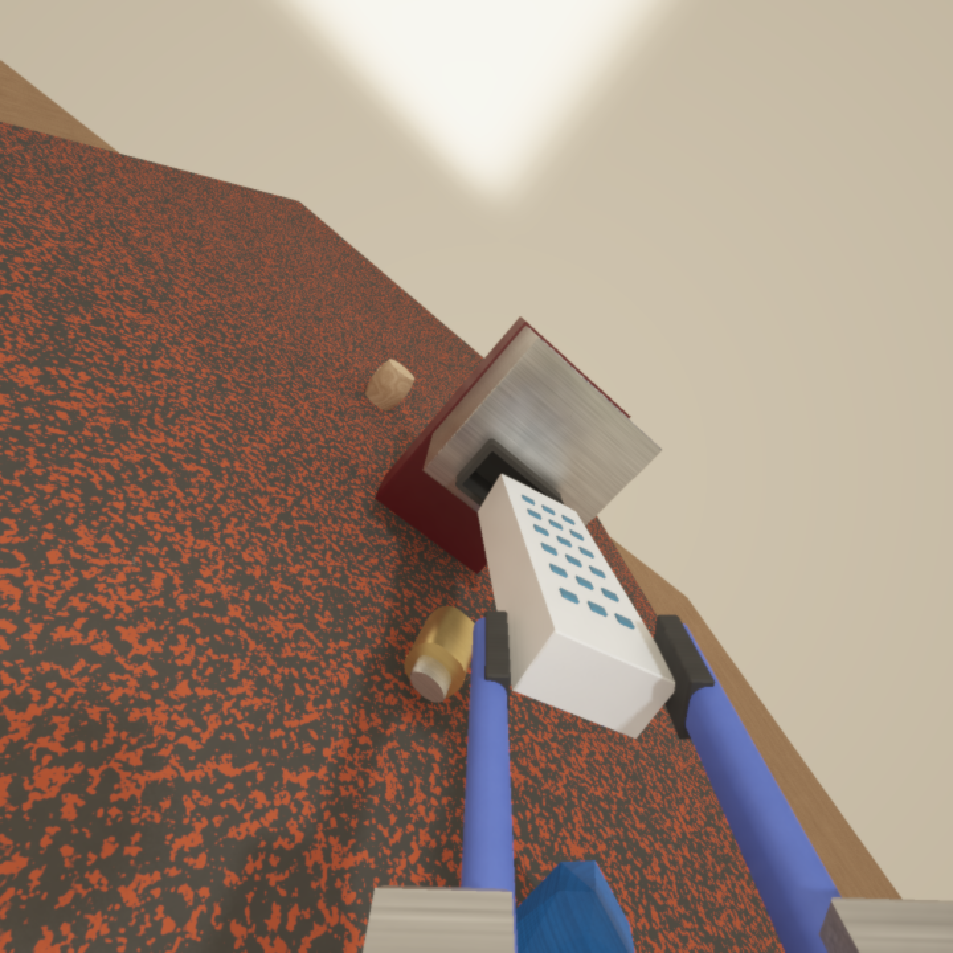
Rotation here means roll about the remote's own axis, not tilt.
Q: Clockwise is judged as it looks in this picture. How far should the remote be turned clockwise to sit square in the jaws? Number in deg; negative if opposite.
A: -28.5
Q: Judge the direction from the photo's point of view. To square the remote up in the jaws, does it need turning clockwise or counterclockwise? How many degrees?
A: 28.5 deg counterclockwise
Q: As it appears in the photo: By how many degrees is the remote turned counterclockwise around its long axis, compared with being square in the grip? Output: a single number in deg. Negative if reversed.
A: -28.5
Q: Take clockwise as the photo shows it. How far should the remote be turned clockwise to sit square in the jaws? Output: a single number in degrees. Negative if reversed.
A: -28.5
